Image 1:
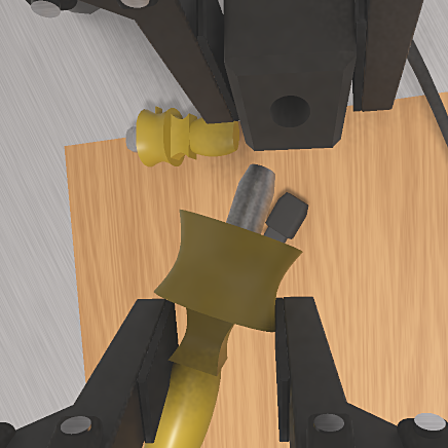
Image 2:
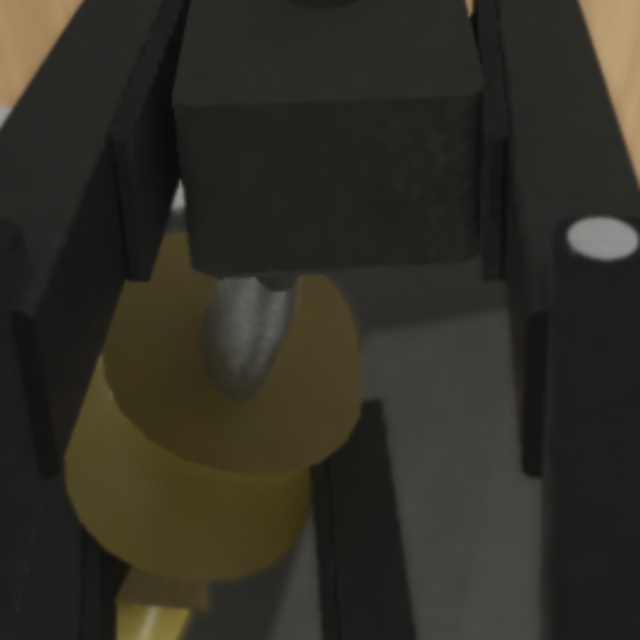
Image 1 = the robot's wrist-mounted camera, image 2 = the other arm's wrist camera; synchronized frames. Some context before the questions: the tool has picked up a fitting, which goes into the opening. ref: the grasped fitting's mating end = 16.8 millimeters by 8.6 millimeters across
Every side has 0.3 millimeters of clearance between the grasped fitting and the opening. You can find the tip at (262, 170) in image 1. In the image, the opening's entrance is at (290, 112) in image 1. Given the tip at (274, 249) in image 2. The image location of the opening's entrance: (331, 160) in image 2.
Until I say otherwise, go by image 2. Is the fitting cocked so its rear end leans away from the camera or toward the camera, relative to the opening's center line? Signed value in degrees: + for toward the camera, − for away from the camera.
-7.9
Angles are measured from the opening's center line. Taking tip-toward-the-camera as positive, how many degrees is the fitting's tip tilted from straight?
7.9 degrees
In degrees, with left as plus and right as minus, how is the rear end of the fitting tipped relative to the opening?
+19.6°
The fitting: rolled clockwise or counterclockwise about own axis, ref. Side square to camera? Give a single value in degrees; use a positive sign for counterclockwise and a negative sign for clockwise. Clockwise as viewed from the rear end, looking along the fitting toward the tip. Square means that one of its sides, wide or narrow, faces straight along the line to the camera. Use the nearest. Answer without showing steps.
-16.3
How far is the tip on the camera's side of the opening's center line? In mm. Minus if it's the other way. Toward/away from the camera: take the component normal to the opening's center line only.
-2.4
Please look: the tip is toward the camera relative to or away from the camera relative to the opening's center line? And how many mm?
away, 2.4 mm
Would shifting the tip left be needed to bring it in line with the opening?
no
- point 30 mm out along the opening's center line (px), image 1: (291, 243)
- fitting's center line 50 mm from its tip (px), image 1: (196, 371)
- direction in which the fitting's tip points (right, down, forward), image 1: [0.32, -0.94, -0.11]
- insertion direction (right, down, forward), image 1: [-0.01, -1.00, 0.03]
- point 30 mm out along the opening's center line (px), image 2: (340, 384)
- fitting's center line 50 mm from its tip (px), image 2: (161, 525)
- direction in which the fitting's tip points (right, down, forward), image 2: [0.35, -0.79, -0.51]
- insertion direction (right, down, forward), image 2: [0.00, -0.89, -0.46]
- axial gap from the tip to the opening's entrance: 12.4 mm
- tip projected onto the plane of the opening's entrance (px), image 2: (267, 152)
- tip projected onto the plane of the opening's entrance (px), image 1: (261, 117)
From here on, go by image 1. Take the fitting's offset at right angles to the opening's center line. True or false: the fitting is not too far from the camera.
False
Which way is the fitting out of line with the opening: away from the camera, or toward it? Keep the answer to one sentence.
It is out of line away from the camera.
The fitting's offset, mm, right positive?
-6.5 mm
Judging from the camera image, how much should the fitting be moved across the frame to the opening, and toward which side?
6.5 mm toward the right
